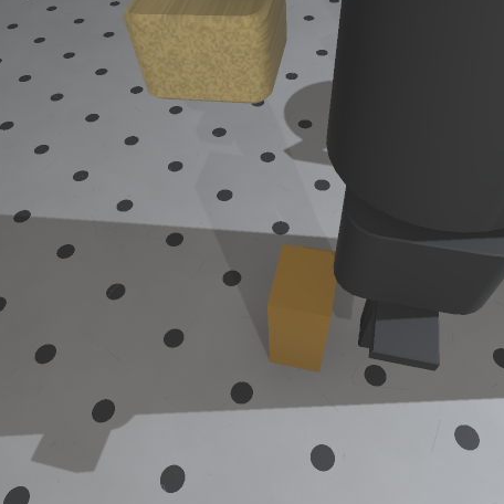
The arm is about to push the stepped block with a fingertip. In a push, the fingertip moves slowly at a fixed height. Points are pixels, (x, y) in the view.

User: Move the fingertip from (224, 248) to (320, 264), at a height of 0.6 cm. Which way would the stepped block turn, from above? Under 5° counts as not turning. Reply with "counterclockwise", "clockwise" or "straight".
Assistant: clockwise
